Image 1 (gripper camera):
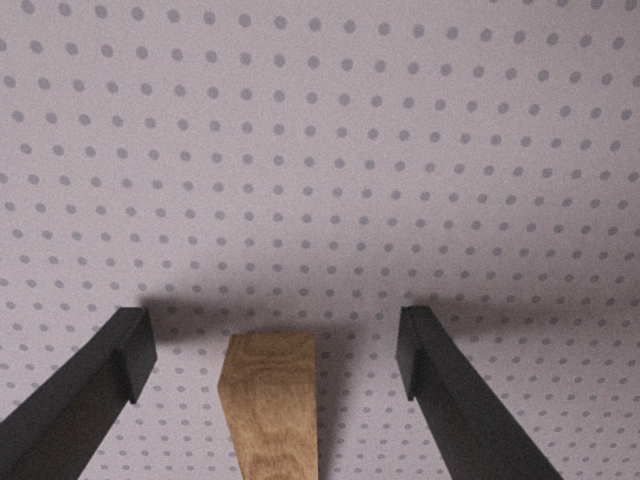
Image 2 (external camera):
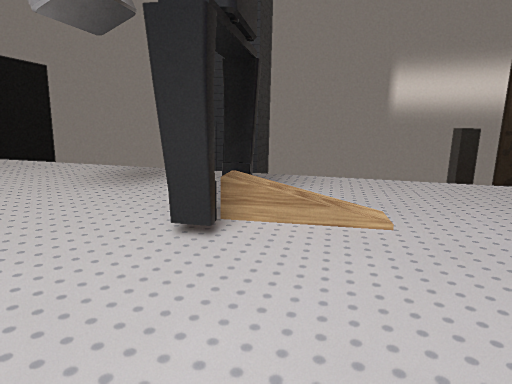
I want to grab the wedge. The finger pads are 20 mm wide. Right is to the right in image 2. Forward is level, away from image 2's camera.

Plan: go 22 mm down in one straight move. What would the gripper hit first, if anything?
The table
